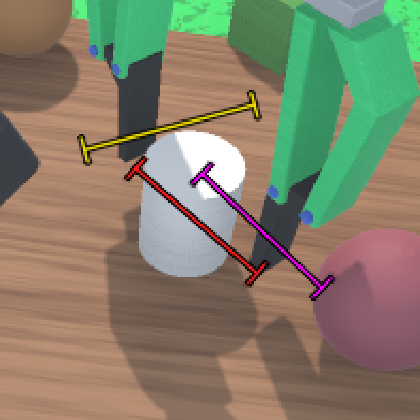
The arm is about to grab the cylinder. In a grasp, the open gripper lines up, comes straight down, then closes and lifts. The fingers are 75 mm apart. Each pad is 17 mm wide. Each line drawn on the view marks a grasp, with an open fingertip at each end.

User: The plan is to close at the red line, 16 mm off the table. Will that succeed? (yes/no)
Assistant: yes
